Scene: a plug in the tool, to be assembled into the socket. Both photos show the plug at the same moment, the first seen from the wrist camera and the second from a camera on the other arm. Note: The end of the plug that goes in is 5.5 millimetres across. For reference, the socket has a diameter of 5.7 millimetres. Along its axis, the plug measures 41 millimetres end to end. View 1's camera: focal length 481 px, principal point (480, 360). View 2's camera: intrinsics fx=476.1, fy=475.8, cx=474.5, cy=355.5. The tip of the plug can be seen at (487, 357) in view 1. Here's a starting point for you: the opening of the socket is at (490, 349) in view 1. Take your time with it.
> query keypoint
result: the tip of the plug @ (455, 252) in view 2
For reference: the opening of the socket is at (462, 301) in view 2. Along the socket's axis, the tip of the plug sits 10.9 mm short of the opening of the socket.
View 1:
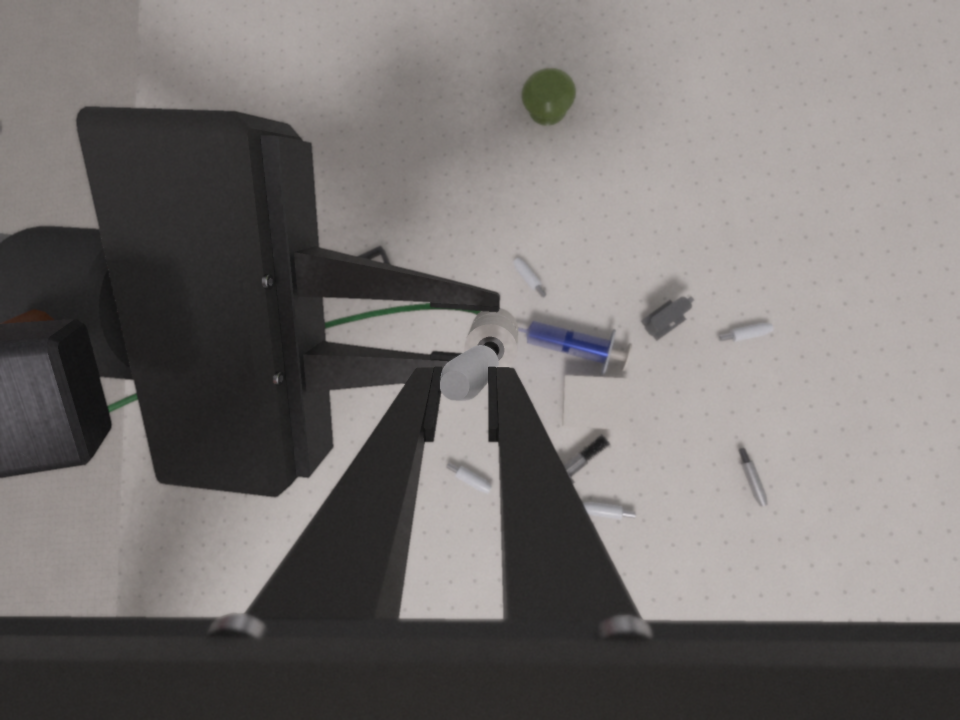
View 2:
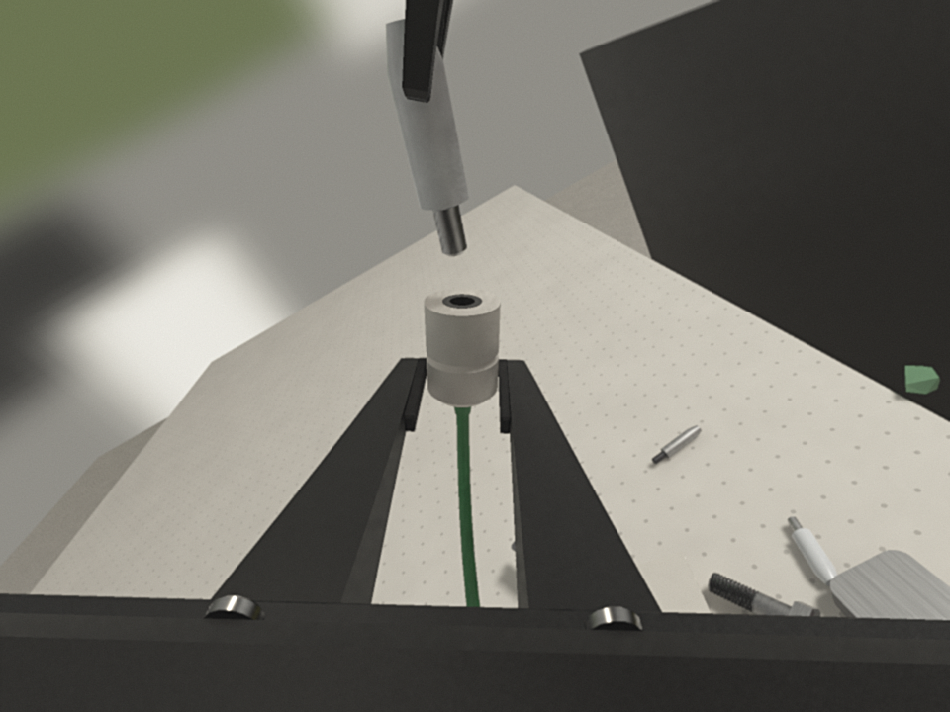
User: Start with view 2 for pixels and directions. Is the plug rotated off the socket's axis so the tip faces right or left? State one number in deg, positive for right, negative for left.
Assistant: +11
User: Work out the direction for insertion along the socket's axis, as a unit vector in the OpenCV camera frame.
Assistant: [-0.01, 0.89, 0.46]
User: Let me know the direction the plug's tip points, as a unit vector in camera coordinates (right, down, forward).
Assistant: [0.18, 0.82, 0.54]
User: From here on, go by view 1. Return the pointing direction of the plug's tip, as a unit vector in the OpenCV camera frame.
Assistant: [0.19, -0.15, 0.97]
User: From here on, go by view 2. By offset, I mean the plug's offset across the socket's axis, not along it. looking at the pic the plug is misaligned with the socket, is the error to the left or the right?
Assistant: to the left
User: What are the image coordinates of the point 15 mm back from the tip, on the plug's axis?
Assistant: (439, 181)
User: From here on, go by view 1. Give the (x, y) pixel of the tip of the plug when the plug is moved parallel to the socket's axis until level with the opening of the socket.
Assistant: (490, 345)
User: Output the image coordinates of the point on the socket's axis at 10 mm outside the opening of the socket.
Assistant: (488, 360)
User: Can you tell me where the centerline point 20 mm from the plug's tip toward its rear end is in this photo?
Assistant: (474, 368)
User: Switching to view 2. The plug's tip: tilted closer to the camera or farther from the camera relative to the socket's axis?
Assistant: farther
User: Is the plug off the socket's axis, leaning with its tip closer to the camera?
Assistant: no
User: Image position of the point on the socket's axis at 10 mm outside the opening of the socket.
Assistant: (462, 257)
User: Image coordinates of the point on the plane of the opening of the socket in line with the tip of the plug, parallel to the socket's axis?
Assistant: (456, 301)
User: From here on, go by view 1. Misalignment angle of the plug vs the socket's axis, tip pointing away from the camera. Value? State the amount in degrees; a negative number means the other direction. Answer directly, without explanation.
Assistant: +10
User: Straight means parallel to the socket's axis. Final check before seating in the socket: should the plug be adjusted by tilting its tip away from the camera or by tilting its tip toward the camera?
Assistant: It should be adjusted by tilting its tip 10° toward the camera.
